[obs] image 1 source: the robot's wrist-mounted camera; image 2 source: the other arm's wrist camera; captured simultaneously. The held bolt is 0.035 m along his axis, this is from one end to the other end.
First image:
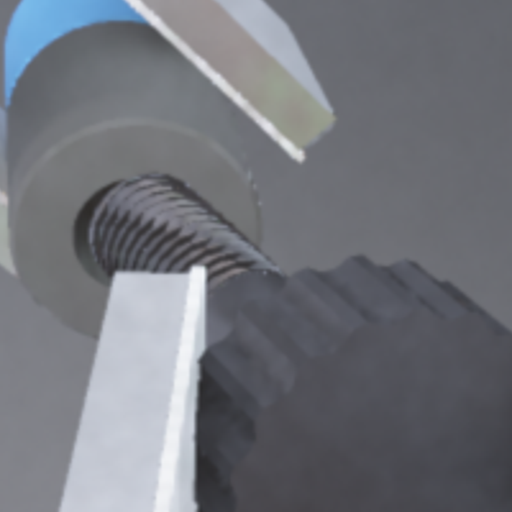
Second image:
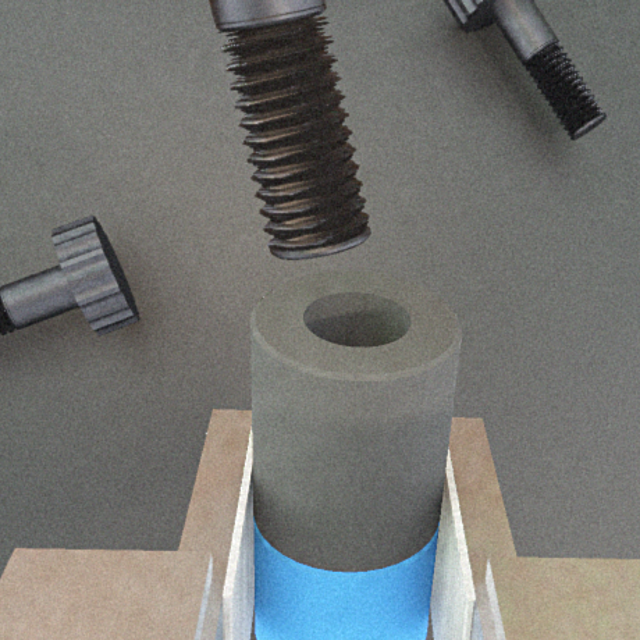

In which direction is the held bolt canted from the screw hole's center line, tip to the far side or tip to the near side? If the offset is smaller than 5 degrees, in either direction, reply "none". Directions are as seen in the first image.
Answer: none
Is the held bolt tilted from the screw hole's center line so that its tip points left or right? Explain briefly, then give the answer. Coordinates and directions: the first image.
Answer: Tip at [145, 227]
30 mm back along its center line: [356, 437]
If it were straight, that would be at [184, 470]
The difference has a component of 176.3 px right
At about 19.19 px/mm, that's 176.3 / 19.19 = 9.2 mm
Its tail end leans asin(9.2 / 30) = 18° that way, so its tip points left
=> left
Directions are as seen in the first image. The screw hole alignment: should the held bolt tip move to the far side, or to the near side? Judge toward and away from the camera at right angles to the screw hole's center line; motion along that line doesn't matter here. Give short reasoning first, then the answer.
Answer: The first image: tip at [145, 227], screw hole at [137, 236]
The second image: tip at [321, 244], screw hole at [357, 318]
Let g be the gap along the axis, d the offset away from the first image's camera, and s the offset to the right in the first image
s ≈ 0.6 mm
In the first image it looks -0.5 mm out along the axis: 0.43 g + 0.9 d = -0.5
In the second image it looks 5.4 mm out along the axis: 0.86 g + 0.42 d + 0.28 s = 5.4
Solving: g = 8.3 mm, d = -4.5 mm
=> far side
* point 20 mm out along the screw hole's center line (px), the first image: [159, 376]
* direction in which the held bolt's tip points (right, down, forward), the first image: [-0.53, -0.41, 0.74]
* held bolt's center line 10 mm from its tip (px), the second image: [291, 108]
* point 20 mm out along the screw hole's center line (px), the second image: [369, 77]
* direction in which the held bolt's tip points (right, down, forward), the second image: [0.16, 0.89, 0.42]
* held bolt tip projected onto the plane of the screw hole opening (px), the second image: [318, 338]
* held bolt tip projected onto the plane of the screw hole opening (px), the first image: [137, 176]
